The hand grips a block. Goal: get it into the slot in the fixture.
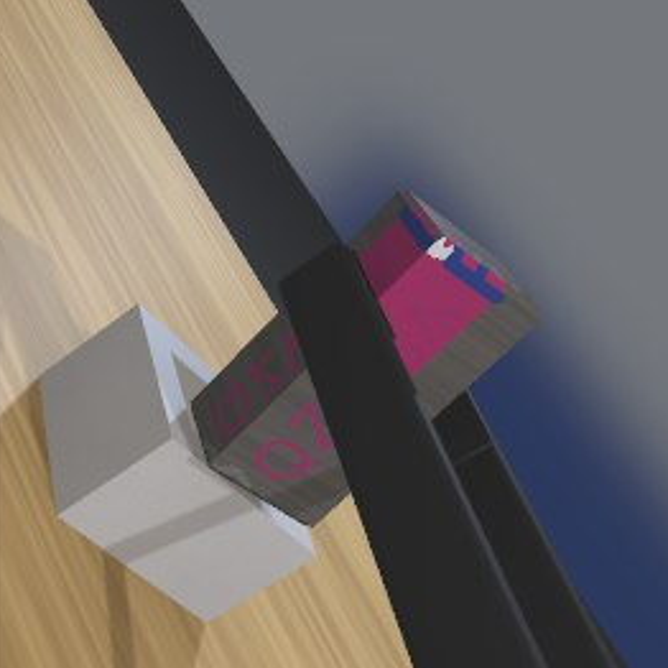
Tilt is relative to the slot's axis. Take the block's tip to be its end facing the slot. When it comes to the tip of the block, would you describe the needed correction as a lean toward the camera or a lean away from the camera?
Toward
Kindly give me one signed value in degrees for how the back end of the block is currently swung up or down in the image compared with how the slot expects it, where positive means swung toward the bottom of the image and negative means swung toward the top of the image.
-10.1°
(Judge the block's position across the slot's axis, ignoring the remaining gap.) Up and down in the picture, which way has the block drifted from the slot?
Down
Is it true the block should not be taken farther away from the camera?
No
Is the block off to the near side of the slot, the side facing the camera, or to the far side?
near
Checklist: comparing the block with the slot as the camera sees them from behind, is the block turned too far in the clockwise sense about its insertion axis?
Yes
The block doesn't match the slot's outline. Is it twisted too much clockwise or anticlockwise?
clockwise
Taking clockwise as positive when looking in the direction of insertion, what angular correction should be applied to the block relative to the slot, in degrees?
-5.3°
